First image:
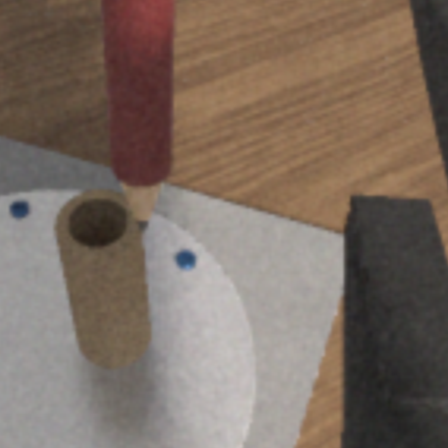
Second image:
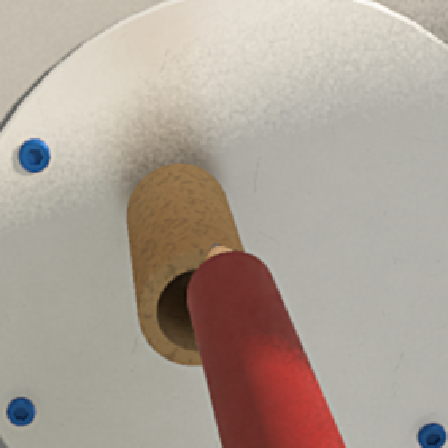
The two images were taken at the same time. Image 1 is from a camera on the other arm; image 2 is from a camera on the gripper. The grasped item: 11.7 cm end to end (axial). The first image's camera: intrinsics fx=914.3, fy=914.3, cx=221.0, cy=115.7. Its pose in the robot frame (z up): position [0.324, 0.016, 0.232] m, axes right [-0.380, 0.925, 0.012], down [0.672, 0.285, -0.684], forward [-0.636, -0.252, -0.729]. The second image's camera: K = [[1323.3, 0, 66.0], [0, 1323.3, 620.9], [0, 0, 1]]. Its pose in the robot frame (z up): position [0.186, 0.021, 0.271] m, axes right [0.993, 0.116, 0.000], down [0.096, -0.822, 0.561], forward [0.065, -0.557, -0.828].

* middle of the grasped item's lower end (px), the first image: (143, 230)
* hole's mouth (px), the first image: (98, 222)
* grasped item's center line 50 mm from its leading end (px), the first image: (139, 72)
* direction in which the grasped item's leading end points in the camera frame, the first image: [-0.05, 0.68, 0.74]
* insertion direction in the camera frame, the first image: [-0.01, 0.68, 0.73]
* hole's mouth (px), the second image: (198, 310)
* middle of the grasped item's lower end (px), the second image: (215, 247)
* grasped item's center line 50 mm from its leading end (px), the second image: (253, 361)
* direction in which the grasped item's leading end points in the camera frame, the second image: [0.00, -0.53, 0.85]
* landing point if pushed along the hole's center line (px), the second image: (213, 239)
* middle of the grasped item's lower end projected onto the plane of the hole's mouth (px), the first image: (144, 239)
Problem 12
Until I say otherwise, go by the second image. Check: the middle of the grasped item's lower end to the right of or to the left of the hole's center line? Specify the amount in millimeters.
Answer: right, 5.1 mm
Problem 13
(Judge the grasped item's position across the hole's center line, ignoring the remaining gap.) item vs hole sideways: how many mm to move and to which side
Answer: 5.1 mm, left
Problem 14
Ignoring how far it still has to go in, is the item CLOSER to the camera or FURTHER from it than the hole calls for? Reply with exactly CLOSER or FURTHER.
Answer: CLOSER
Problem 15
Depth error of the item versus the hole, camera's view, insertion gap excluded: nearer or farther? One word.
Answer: nearer
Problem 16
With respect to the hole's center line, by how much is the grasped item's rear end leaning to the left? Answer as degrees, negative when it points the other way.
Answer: -1
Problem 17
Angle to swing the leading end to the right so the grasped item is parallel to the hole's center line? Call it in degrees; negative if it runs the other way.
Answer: 1
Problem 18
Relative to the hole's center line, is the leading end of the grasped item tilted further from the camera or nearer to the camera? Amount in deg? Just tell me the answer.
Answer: further, 2 deg
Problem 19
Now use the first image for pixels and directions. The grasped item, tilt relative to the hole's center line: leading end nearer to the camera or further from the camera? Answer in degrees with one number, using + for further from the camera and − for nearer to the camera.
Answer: 1
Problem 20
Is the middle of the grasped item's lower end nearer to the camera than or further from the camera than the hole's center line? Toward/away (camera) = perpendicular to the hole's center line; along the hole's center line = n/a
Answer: nearer
